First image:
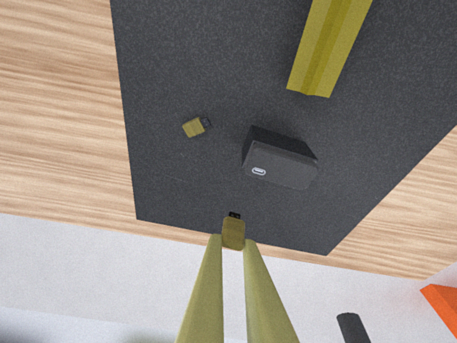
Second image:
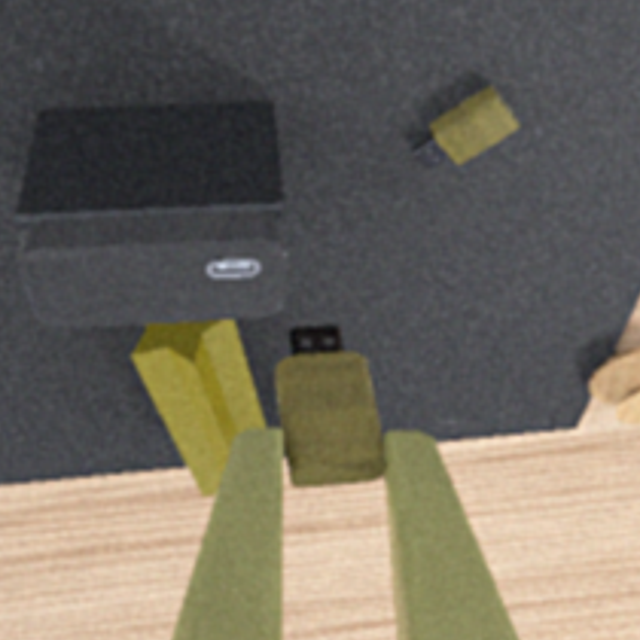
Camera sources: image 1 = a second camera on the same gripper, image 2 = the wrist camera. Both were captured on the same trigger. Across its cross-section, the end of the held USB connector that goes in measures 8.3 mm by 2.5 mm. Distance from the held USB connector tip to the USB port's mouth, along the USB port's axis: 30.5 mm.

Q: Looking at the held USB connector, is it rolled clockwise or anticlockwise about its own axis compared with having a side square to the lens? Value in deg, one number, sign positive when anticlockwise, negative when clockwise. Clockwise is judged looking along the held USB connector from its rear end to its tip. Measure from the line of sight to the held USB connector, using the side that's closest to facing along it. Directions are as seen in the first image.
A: -15

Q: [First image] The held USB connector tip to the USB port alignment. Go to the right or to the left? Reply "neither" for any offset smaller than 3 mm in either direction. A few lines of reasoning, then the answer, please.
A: Tip at (234, 213), USB port at (258, 171)
Gap along the axis ≈ 30.5 mm
Pushed straight in, it lands at (235, 185)
Its miss has a component of 23.5 px to the left
Scale that way ≈ 1.25 px/mm
Offset = 23.5 / 1.25 = 18.8 mm
So: Right

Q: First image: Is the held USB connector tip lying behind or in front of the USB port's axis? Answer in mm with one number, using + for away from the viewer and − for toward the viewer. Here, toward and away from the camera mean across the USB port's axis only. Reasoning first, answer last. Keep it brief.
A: The first image: tip at (234, 213), USB port at (258, 171)
The second image: tip at (314, 329), USB port at (233, 268)
Let g be the gap along the axis, d the offset away from the first image's camera, and s the offset to the right in the first image
s ≈ -18.8 mm
In the first image it looks 26.3 mm out along the axis: 0.56 g + 0.82 d + 0.1 s = 26.3
In the second image it looks 10.2 mm out along the axis: 0.76 g - 0.61 d + 0.25 s = 10.2
Solving: g = 30.5 mm, d = 13.5 mm
So: 13.5

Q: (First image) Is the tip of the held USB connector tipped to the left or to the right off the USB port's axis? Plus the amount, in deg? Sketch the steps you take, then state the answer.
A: Tip at (234, 213)
20 mm back along its center line: (232, 238)
If it were straight, that would be at (233, 239)
The difference has a component of 0.8 px to the left
At about 1.69 px/mm, that's 0.8 / 1.69 = 0.5 mm
Its rear end leans asin(0.5 / 20) = 1° that way, so its tip points to the right
So: Right, 1°

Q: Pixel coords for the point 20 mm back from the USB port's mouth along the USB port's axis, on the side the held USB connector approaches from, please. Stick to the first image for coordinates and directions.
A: (261, 187)

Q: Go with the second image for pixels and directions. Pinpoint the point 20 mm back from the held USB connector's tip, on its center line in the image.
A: (333, 444)

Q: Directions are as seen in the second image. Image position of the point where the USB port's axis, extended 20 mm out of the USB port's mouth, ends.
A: (237, 349)

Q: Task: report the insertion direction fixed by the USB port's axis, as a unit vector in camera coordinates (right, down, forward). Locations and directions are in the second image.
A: [-0.07, -0.73, 0.68]

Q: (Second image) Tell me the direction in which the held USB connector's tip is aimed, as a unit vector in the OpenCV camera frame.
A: [-0.10, -0.73, 0.67]

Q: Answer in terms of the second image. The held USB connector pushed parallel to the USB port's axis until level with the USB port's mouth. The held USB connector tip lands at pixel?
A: (296, 196)
